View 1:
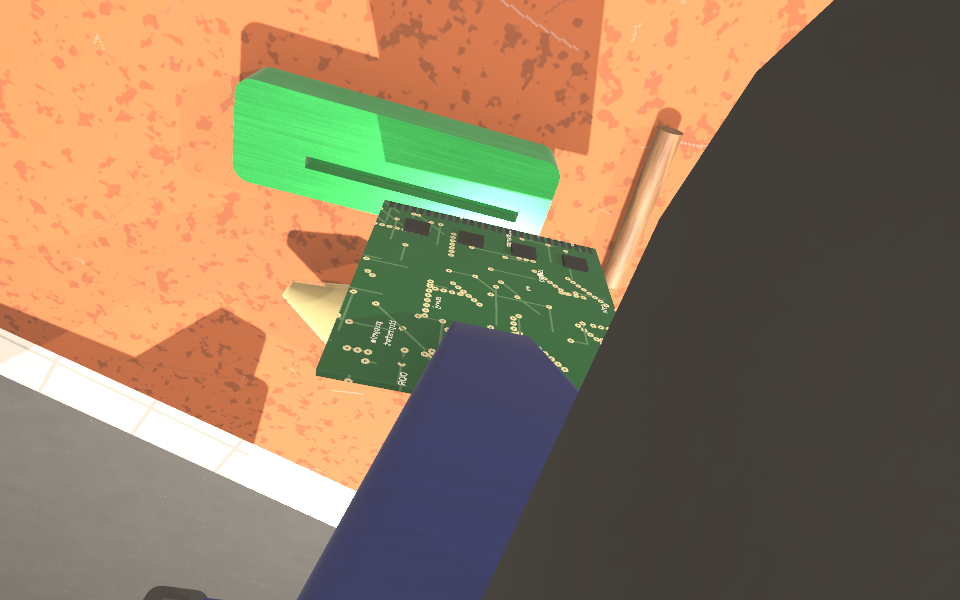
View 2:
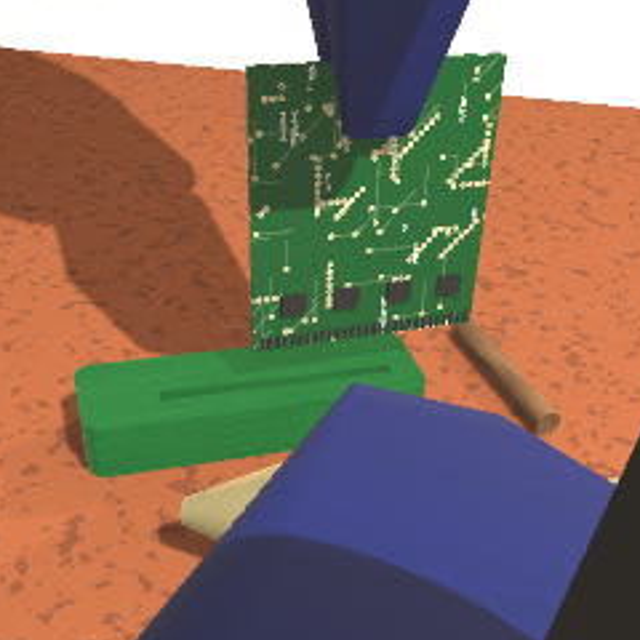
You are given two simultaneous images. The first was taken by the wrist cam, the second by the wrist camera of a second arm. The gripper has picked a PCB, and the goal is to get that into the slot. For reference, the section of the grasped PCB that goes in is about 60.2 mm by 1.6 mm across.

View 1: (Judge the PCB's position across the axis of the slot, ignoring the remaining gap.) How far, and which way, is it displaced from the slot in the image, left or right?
23.0 mm right

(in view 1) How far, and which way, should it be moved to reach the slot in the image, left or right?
23.0 mm left

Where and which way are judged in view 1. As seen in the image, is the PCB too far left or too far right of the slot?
Too far right

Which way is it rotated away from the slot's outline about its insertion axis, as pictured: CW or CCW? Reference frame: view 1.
CCW

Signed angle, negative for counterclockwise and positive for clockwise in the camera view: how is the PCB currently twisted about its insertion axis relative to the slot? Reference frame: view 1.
-2°

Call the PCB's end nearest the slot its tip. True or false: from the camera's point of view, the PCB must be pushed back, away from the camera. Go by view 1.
False

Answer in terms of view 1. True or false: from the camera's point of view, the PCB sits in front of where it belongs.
False
